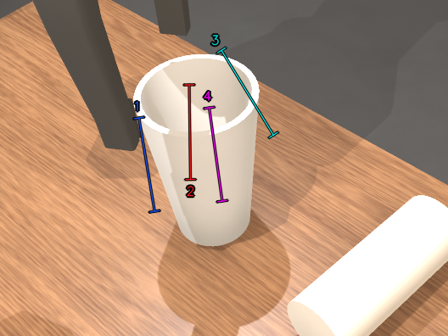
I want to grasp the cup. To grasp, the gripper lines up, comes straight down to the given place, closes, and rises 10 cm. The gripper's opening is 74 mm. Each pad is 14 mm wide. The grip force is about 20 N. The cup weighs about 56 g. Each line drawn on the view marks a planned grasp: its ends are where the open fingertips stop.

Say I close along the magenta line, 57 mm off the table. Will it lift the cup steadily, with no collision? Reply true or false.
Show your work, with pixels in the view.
Open fingertips: (209, 107) and (222, 201)
Way in: clear.
The fingers overlap it by 44 mm from their tips.
Width at the pads: 59 mm
Once gripped, the pads press on it about 5° from head-on.
Weight: about 56 g
Center of mass: (206, 162), 6 mm horizontally from the middle of where it's gripped
The pads can hold that.
Answer: true
